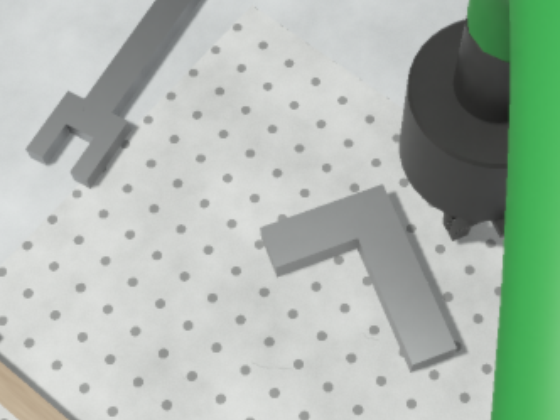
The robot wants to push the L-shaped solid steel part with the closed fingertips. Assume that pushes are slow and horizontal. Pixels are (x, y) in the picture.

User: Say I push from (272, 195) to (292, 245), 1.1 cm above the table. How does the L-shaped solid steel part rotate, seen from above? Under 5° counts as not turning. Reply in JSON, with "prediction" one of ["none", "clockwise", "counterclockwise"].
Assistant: {"prediction": "counterclockwise"}
